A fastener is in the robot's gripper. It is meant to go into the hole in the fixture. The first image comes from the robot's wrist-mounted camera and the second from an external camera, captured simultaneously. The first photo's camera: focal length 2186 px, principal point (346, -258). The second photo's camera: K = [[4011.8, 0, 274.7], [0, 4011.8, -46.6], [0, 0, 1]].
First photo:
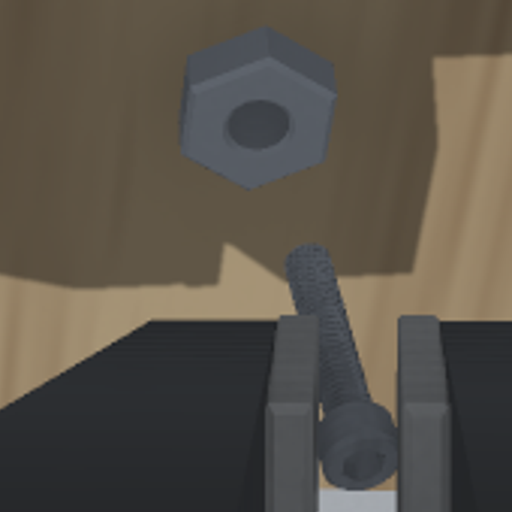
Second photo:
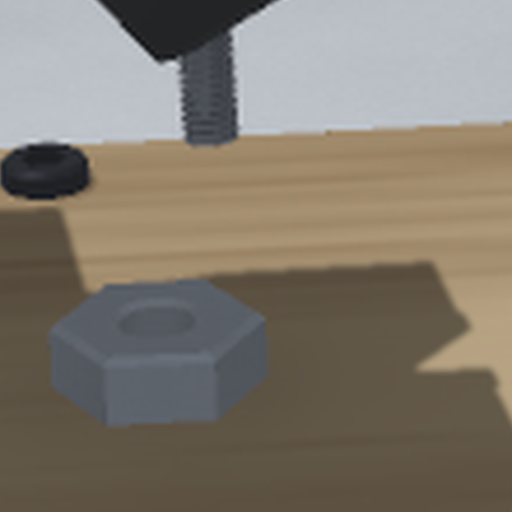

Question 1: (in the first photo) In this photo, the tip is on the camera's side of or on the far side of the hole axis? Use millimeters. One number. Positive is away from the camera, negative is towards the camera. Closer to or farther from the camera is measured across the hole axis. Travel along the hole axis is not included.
+3.8
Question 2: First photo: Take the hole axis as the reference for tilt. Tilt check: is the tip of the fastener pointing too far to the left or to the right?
left
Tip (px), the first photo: (306, 260)
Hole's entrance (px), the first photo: (258, 128)
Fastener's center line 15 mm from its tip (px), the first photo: (356, 441)
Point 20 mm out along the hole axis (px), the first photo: (280, 355)
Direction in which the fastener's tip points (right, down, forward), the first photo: [-0.21, -0.49, 0.85]
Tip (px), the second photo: (211, 139)
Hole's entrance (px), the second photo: (157, 317)
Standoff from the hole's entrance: 8.5 mm
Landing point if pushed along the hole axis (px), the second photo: (218, 290)
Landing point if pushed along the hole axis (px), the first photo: (296, 169)
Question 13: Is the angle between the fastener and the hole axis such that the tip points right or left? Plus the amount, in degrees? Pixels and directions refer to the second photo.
Right, 1°
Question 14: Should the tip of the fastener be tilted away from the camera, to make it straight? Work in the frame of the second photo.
Yes
